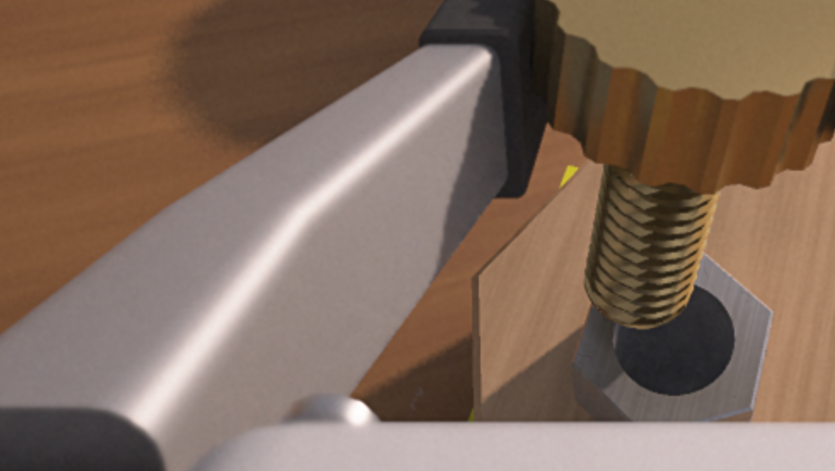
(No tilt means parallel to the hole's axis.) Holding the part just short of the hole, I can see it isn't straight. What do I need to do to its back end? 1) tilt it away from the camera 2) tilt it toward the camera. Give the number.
2
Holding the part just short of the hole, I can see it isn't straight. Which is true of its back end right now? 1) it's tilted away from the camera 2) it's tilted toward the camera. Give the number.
1
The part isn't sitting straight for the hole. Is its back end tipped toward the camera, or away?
Away
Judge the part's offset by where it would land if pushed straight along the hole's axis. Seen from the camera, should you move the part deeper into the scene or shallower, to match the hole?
Shallower
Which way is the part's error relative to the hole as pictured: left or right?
Left
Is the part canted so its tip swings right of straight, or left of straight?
Left
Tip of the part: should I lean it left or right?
Right.
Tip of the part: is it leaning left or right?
Left.
